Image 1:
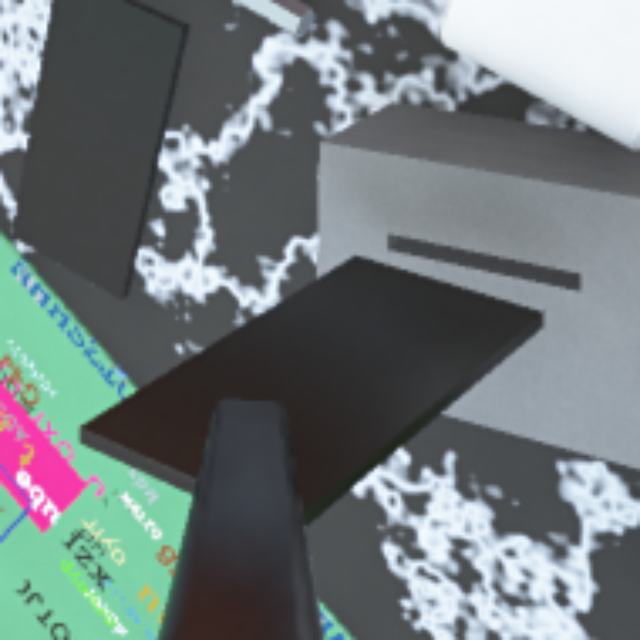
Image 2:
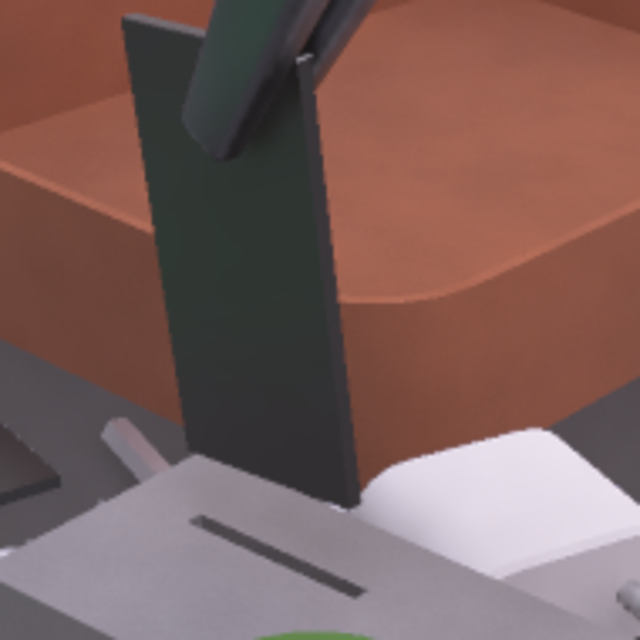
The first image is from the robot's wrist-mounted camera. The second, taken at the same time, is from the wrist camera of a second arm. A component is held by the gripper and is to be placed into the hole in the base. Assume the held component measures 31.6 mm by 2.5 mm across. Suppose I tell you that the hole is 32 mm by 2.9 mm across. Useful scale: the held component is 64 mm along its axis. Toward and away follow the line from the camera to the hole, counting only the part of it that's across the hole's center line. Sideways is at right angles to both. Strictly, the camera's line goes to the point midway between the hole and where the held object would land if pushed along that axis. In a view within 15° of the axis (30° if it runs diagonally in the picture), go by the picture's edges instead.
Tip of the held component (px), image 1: [446, 289]
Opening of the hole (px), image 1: [480, 261]
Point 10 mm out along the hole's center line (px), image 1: [454, 283]
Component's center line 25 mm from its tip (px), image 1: [356, 353]
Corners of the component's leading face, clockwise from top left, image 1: [356, 254], [545, 311], [543, 327], [355, 268]
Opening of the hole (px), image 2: [276, 555]
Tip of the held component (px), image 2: [273, 477]
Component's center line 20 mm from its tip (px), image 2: [255, 349]
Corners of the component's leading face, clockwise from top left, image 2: [187, 451], [200, 444], [362, 504], [349, 512]
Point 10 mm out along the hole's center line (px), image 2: [273, 495]
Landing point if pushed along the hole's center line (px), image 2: [275, 554]
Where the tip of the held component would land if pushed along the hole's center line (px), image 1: [479, 260]
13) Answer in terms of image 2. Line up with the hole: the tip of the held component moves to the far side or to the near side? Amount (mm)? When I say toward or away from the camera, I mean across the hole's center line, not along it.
0 mm
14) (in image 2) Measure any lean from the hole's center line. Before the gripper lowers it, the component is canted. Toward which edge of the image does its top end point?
Left
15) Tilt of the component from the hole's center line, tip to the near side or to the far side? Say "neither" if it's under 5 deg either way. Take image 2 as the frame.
neither
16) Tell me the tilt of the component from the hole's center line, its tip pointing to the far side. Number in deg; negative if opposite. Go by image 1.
-5
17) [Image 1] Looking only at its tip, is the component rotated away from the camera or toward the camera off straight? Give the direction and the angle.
Toward the camera, 5°
